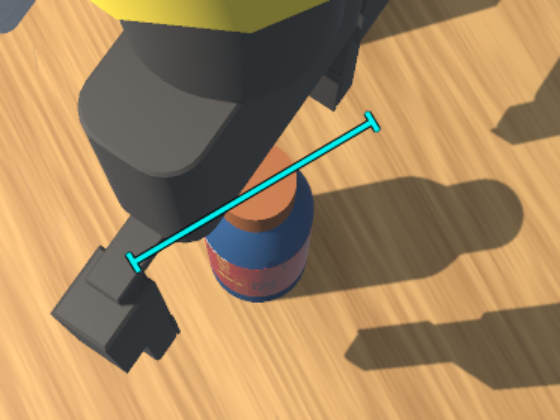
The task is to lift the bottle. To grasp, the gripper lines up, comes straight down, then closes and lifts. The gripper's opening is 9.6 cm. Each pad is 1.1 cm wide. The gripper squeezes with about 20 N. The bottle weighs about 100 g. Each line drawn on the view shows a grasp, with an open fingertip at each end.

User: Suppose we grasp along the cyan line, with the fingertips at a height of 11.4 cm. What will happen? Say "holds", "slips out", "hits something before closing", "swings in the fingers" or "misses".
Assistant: holds
